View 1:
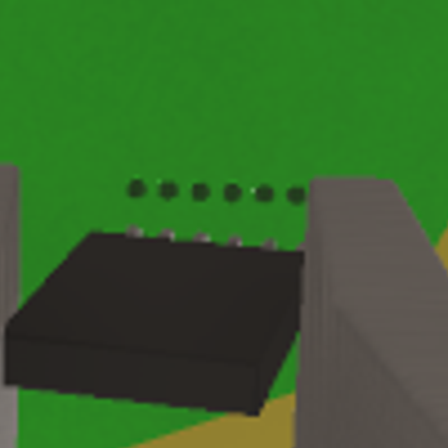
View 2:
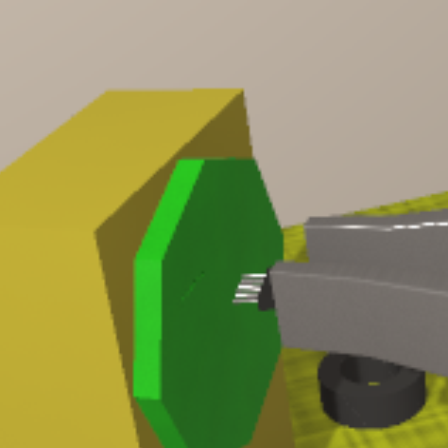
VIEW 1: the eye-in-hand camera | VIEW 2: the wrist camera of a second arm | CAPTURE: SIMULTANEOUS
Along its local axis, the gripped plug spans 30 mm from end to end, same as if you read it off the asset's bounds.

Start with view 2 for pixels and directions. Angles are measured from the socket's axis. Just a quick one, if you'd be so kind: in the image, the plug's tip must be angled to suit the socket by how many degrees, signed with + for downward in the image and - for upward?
-5.3°
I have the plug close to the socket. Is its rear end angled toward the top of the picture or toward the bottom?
Top
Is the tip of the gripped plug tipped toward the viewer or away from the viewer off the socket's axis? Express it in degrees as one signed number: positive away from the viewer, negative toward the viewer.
-10.3
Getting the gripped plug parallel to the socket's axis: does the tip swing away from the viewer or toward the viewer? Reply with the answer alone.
away
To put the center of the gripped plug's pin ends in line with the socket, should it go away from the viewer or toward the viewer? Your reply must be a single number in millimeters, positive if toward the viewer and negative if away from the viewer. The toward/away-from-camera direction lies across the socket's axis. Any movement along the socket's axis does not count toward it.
0.0
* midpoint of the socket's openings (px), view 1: x=216, y=191
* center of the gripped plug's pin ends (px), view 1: x=218, y=239
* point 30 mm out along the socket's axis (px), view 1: x=222, y=317
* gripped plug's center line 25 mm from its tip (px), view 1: x=143, y=349
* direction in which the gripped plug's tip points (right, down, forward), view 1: [0.26, -0.27, 0.93]
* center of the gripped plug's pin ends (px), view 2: x=238, y=288
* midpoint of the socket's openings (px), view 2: x=192, y=285
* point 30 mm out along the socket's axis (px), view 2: x=302, y=293
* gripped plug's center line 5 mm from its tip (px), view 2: x=257, y=288
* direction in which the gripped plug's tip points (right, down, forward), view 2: [-0.98, 0.04, 0.22]
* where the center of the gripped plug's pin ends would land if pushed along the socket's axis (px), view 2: x=192, y=285
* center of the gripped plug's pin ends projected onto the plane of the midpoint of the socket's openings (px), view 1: x=216, y=192
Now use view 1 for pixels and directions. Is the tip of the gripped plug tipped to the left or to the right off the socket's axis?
right
